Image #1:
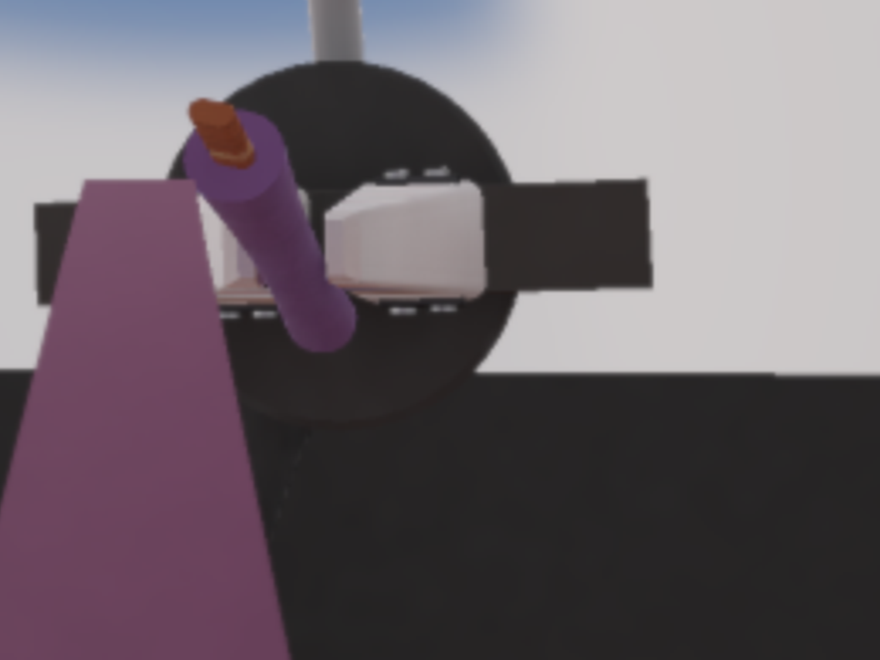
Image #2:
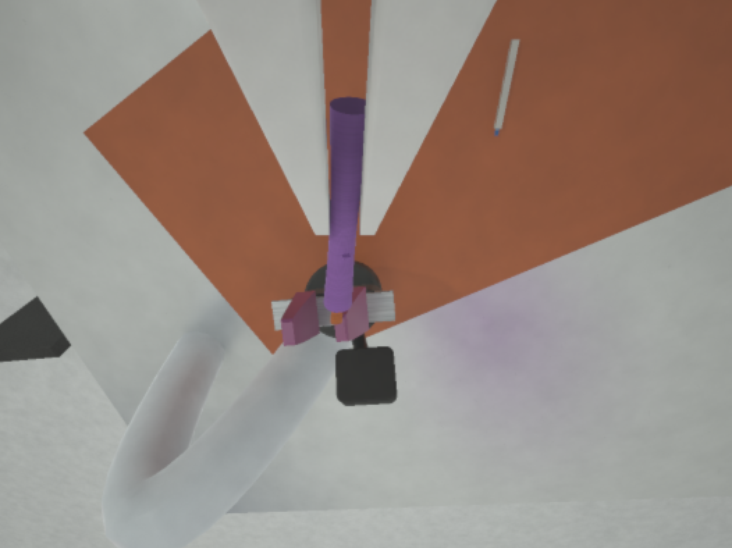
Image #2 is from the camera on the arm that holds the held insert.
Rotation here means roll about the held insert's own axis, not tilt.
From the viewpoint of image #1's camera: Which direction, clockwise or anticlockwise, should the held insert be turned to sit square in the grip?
Anticlockwise
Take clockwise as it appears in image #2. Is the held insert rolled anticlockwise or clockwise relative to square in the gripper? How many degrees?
Anticlockwise, 17 deg
